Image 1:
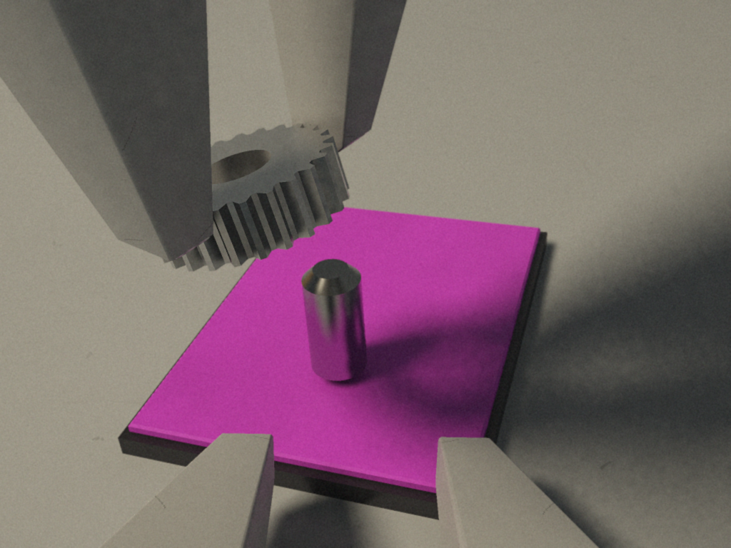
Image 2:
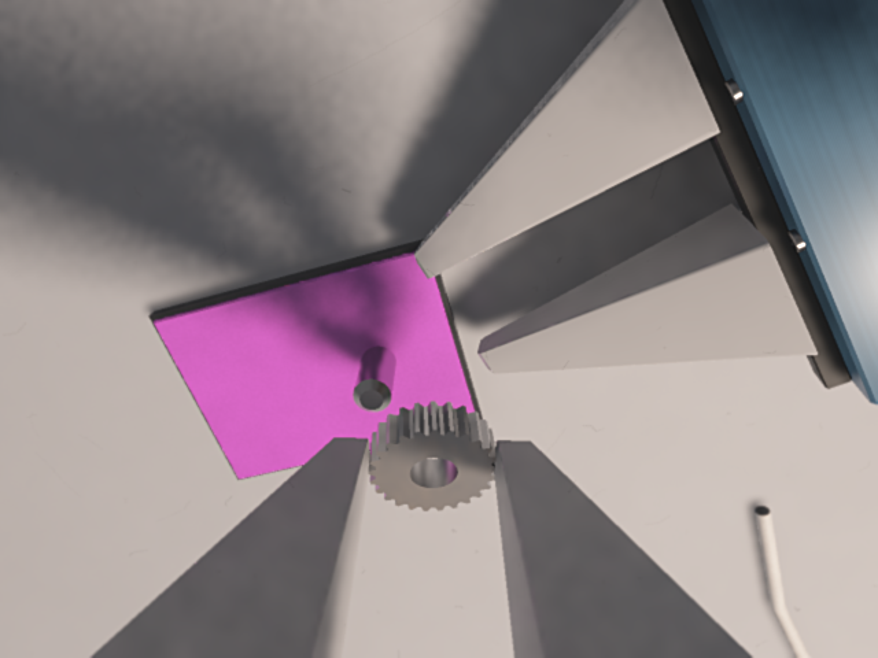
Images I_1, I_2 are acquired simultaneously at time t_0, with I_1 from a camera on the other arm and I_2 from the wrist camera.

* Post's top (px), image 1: x=330, y=268
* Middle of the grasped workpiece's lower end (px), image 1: x=254, y=217
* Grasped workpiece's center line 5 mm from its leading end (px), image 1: x=242, y=186
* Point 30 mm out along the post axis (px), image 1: x=314, y=98
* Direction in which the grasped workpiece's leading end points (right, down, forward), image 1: [0.27, 0.84, 0.47]
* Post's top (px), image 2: x=371, y=400
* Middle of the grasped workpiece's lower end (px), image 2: x=432, y=444
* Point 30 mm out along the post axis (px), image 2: x=356, y=478
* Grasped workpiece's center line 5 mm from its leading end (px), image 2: x=433, y=461
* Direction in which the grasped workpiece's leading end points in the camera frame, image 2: [-0.05, -0.62, 0.78]
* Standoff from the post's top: 0.0177 m
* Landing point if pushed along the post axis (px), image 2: x=433, y=401
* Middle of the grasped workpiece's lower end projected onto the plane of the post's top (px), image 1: x=269, y=317

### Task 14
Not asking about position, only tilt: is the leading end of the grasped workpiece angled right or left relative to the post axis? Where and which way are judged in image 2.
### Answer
Left

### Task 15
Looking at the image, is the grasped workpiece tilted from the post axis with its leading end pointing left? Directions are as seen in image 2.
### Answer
Yes

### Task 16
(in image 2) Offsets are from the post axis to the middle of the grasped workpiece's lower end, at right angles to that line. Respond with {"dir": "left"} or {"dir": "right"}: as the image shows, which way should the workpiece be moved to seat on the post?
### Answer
{"dir": "left"}

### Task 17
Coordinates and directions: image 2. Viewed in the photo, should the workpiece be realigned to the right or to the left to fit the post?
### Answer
Left

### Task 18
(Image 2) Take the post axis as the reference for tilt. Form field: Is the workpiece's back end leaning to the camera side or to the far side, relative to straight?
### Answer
The back end leans 12° to the far side.

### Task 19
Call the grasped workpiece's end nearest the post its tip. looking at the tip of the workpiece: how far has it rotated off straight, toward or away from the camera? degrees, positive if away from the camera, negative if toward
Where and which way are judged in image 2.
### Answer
-12°

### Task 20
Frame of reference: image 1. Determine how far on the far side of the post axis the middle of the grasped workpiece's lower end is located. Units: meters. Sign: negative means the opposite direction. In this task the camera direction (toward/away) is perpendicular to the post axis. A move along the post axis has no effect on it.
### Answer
-0.0117

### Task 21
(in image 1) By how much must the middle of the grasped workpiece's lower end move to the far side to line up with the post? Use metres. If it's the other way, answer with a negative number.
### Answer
+0.0117

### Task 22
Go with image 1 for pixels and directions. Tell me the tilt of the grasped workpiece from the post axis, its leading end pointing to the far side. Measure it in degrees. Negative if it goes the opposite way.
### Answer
-6

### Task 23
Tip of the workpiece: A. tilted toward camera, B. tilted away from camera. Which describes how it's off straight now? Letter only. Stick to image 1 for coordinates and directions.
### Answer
A
